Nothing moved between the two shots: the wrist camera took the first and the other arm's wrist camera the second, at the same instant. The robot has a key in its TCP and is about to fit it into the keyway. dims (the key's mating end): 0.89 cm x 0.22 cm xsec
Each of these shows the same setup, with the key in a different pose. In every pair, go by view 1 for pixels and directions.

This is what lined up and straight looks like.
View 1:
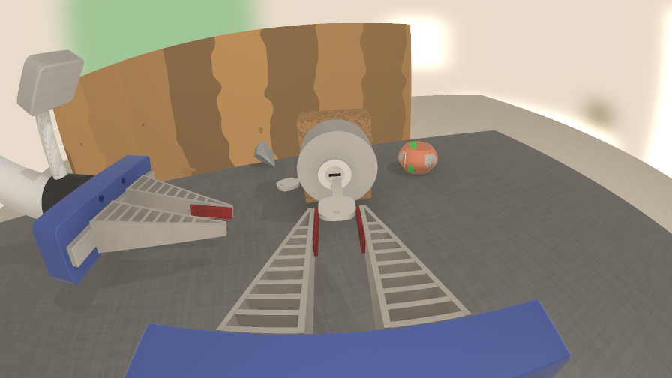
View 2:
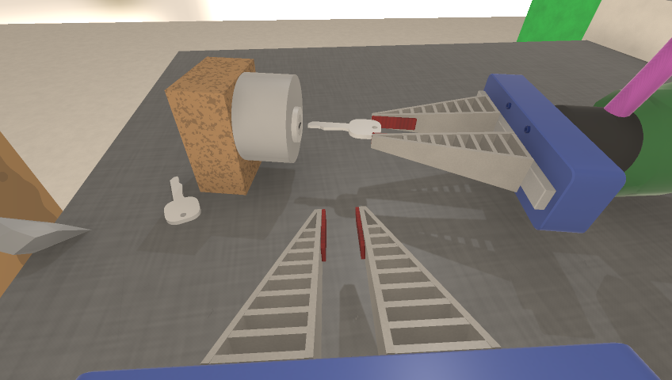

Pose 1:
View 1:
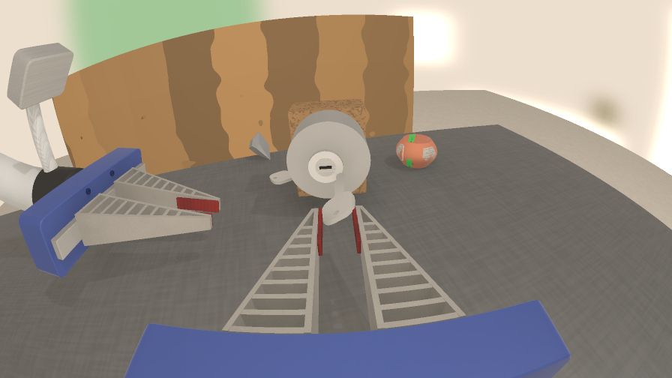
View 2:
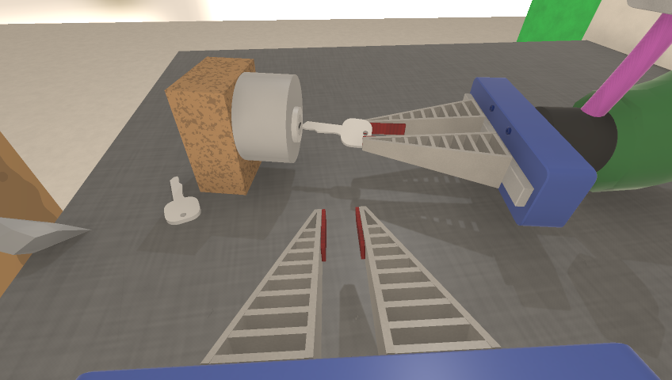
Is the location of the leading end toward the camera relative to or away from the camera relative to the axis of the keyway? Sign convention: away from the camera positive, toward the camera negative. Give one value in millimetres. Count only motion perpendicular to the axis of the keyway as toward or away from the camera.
6.0

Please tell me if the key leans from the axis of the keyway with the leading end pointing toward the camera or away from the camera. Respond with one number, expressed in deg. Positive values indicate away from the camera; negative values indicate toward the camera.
-3

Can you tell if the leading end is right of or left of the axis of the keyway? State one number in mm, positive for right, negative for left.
9.9

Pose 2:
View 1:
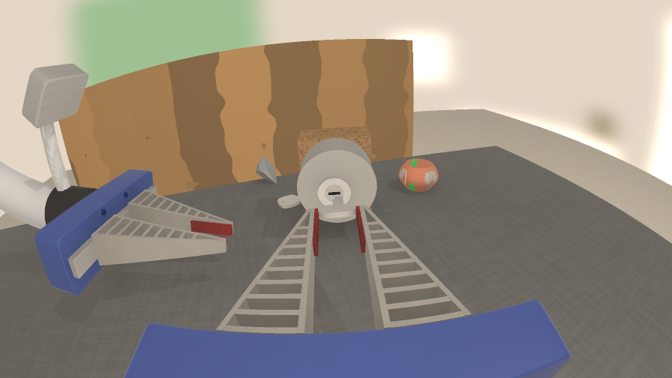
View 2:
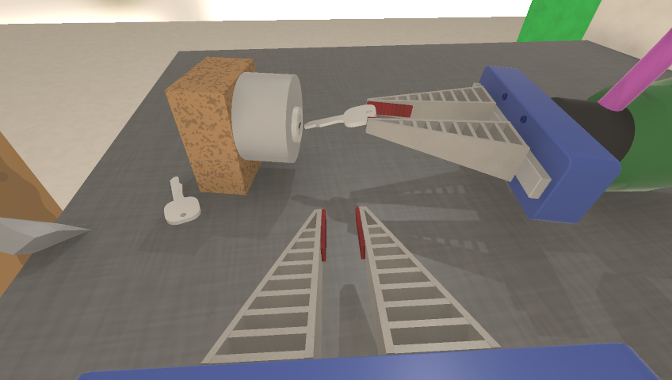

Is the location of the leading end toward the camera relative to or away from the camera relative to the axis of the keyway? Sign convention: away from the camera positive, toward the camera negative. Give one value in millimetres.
2.3

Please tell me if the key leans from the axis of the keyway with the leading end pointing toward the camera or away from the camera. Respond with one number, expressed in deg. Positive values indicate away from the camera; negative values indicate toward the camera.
16

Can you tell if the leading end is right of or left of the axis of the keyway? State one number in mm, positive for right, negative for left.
2.0

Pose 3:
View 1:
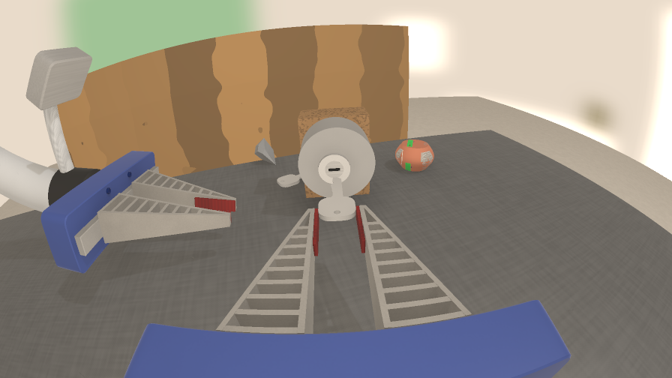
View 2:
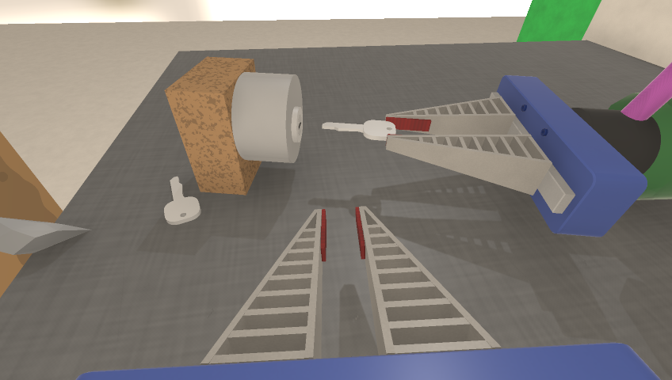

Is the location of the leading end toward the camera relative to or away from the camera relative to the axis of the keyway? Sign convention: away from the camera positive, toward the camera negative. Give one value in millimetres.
0.0

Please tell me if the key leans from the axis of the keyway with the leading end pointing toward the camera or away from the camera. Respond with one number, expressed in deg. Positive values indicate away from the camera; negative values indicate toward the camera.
0

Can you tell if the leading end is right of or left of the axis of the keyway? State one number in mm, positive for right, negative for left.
0.0

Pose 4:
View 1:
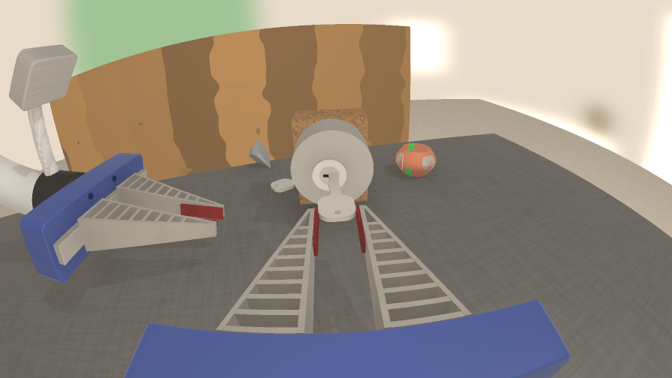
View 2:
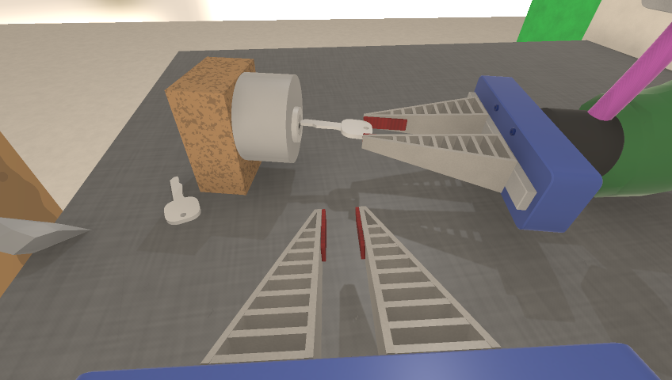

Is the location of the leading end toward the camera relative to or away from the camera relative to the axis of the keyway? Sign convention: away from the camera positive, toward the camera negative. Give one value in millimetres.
-1.2

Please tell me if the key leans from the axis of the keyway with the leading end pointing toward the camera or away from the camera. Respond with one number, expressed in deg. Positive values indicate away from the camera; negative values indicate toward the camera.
-5

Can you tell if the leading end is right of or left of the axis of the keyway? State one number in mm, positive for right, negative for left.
1.2
